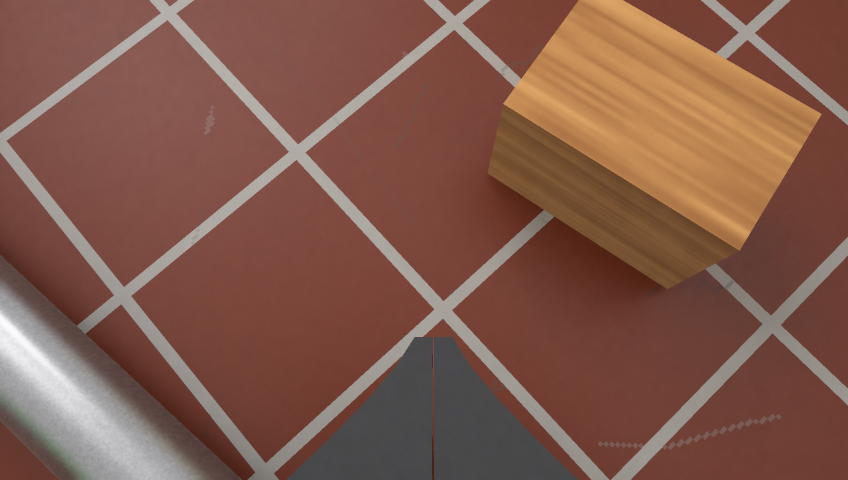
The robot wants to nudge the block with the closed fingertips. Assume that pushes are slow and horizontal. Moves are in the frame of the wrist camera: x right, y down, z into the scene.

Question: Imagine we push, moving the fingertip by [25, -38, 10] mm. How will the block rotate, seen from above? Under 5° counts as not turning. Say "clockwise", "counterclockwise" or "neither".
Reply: clockwise
